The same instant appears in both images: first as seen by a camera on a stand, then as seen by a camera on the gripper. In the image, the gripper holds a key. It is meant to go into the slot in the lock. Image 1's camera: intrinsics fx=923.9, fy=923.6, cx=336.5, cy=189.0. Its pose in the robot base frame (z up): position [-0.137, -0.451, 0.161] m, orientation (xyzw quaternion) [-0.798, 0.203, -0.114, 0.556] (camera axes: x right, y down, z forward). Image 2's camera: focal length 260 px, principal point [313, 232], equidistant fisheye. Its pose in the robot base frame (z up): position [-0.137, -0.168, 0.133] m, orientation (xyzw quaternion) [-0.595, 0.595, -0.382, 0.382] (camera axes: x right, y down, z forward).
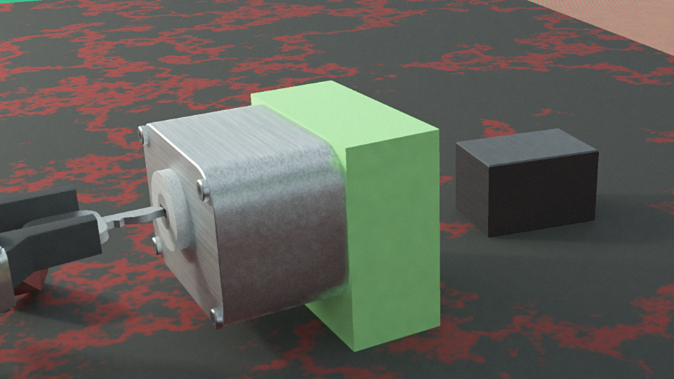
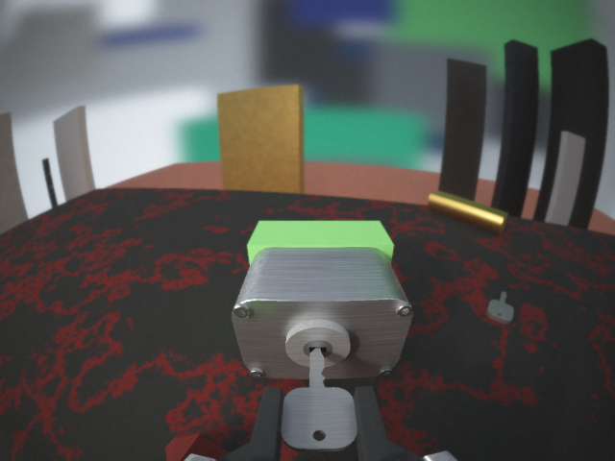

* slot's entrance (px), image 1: [163, 211]
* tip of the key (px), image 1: [163, 211]
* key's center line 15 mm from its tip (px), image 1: [118, 221]
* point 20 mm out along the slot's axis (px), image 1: [103, 224]
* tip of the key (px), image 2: [317, 349]
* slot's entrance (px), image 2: [318, 349]
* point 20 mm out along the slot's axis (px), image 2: [318, 389]
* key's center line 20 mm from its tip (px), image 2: [318, 390]
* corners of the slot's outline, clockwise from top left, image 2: [309, 347], [326, 347], [326, 351], [309, 351]
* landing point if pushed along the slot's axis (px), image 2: [317, 349]
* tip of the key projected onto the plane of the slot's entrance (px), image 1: [163, 211]
